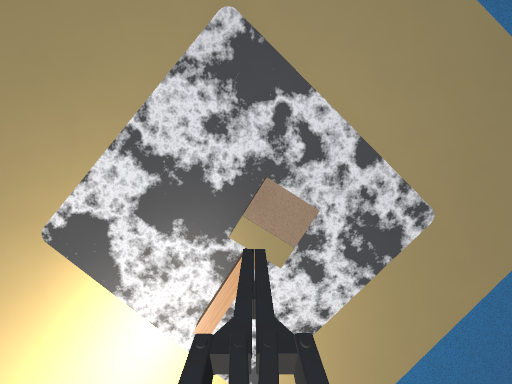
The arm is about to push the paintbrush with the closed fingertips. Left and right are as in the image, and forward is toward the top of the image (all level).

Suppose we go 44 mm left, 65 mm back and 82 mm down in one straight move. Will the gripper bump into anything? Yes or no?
Yes
